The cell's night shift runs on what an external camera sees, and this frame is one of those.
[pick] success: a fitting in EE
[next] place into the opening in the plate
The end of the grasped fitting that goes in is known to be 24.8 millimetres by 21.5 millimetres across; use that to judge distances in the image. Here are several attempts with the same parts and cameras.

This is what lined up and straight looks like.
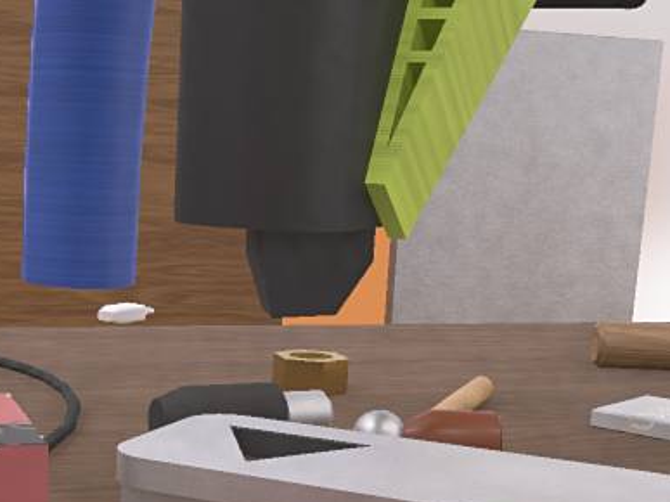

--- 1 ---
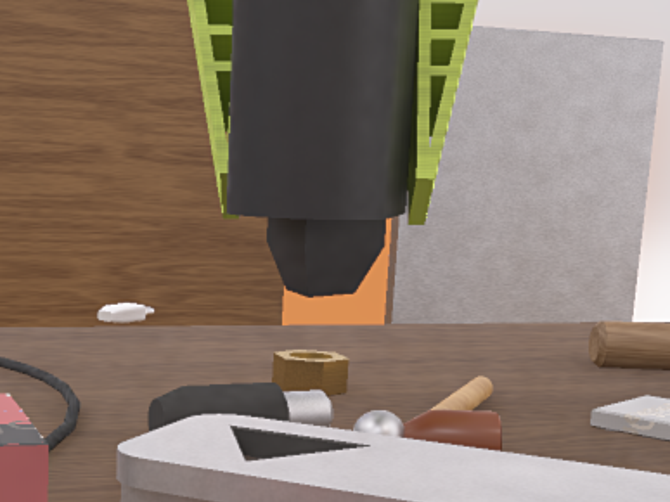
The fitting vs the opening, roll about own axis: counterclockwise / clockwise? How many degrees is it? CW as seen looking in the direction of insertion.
counterclockwise, 10°

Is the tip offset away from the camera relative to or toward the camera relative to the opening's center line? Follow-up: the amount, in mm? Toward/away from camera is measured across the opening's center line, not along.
away, 34.6 mm

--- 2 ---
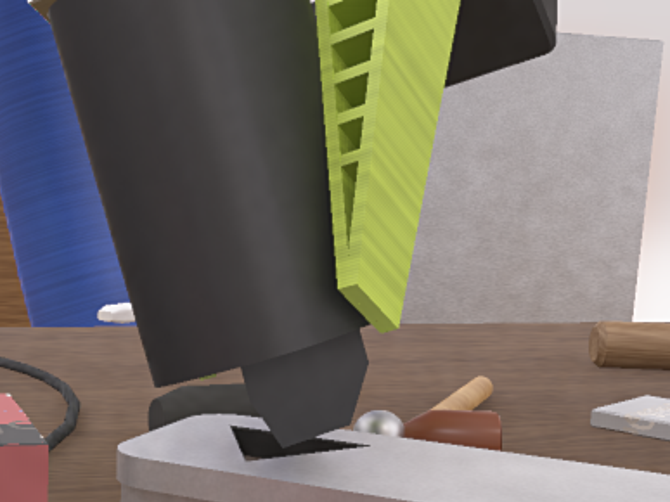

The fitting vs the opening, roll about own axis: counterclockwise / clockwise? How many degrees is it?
clockwise, 7°

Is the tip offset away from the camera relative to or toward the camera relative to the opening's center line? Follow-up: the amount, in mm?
toward, 4.1 mm

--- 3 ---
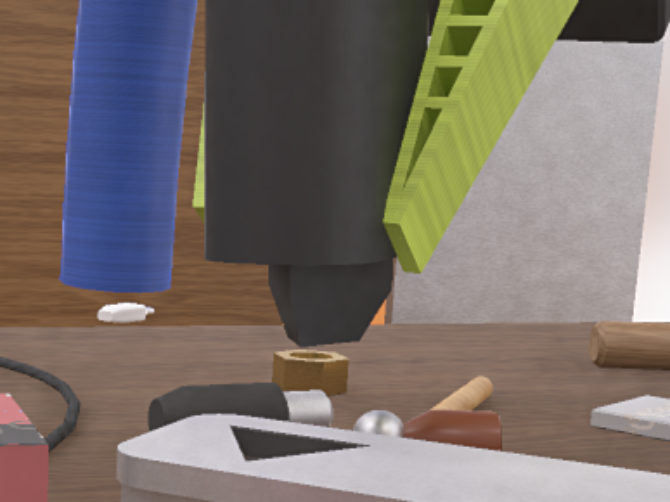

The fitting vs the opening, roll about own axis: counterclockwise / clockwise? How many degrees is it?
counterclockwise, 1°

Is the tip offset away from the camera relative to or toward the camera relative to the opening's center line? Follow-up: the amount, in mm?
away, 11.8 mm

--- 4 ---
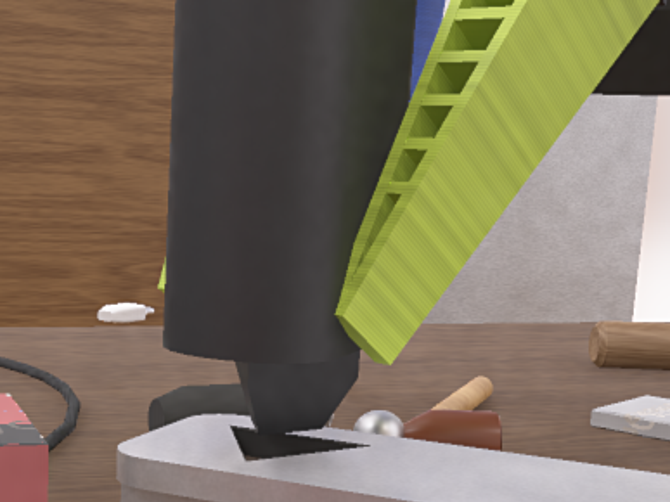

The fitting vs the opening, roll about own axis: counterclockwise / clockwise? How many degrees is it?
clockwise, 1°

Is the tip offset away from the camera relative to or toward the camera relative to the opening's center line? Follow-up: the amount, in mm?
away, 2.4 mm

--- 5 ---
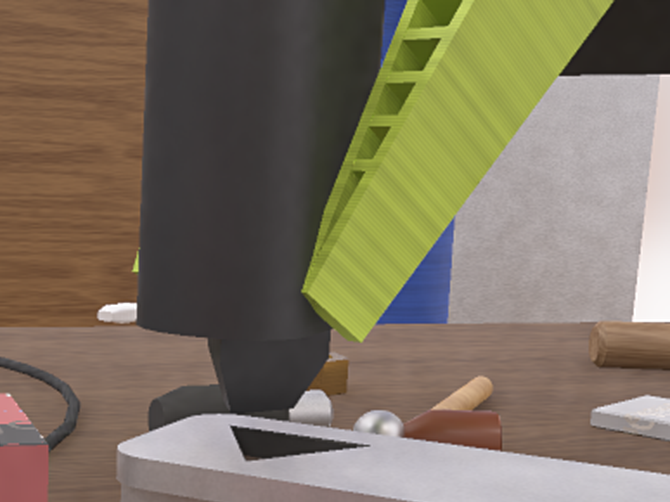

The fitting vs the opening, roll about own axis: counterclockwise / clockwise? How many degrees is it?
counterclockwise, 1°

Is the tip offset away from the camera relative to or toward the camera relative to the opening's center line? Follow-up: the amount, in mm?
away, 5.5 mm

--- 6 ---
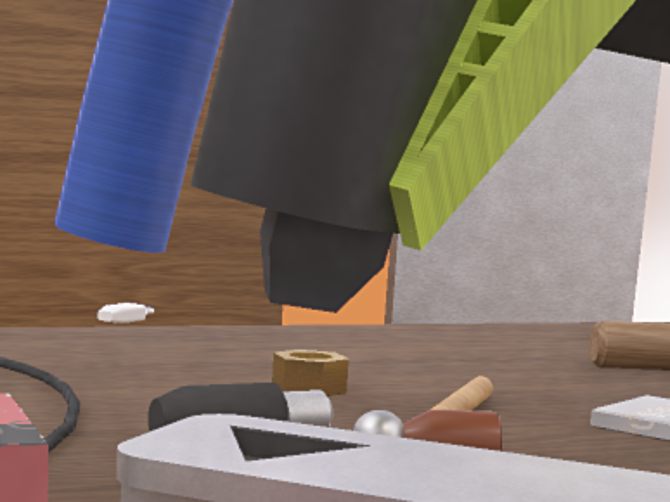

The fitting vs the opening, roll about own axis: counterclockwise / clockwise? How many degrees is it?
clockwise, 3°

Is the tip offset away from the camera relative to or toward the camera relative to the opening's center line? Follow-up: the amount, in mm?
toward, 3.6 mm

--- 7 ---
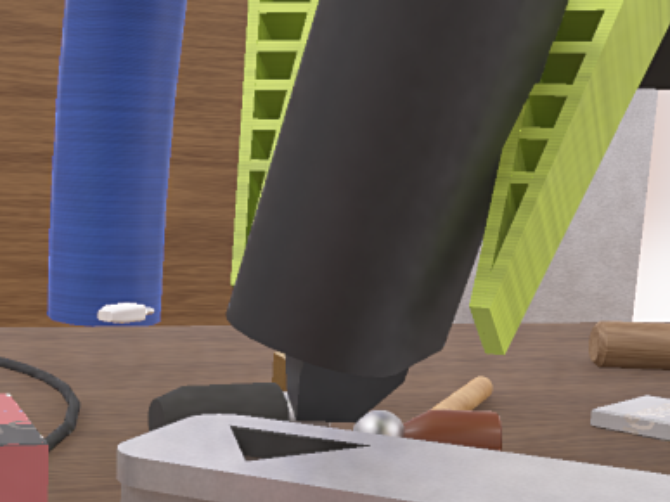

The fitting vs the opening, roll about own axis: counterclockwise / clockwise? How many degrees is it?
0°

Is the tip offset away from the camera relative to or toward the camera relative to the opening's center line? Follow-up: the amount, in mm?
away, 3.0 mm
